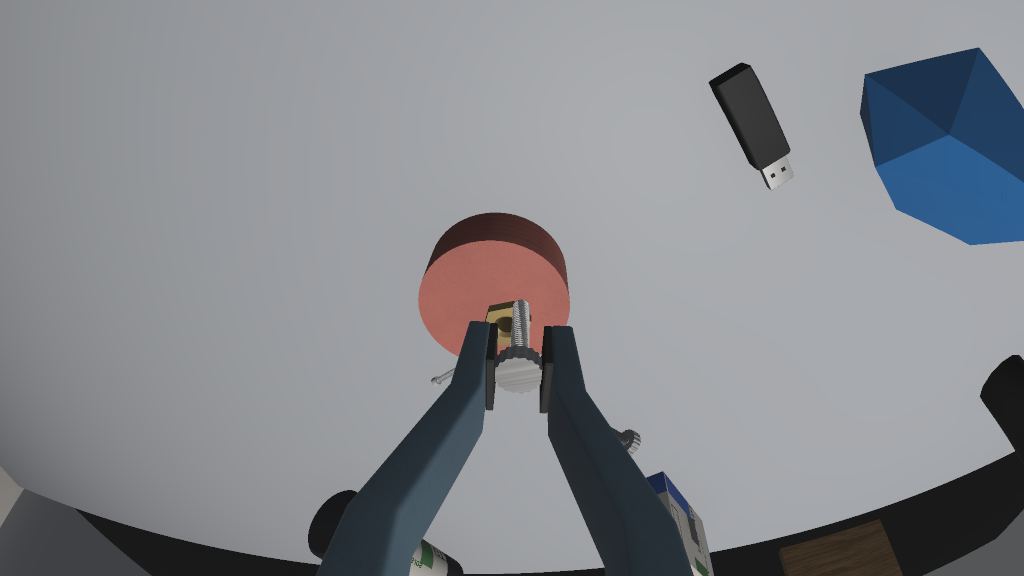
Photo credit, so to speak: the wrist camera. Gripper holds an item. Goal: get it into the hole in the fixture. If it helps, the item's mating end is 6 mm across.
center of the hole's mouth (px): (506, 327)
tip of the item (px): (521, 306)
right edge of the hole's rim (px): (516, 327)
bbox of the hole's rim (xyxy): [497, 319, 516, 334]
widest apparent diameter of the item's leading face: 17 px
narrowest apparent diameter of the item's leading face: 14 px
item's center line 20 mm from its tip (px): (519, 343)
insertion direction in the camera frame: [0.04, -0.54, 0.84]
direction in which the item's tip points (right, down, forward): [0.04, -0.54, 0.84]
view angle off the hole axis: 37.7°
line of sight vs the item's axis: 35.1°
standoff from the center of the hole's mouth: 11.7 mm
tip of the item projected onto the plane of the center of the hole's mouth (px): (522, 287)
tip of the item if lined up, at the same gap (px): (505, 346)

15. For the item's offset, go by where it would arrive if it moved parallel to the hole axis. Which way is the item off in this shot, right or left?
It's off to the right.

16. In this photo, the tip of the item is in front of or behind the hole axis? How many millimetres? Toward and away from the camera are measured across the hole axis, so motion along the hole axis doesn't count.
in front, 18.5 mm

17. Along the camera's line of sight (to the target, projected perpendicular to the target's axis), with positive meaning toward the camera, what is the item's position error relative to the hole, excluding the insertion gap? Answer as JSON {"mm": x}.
{"mm": 18.5}
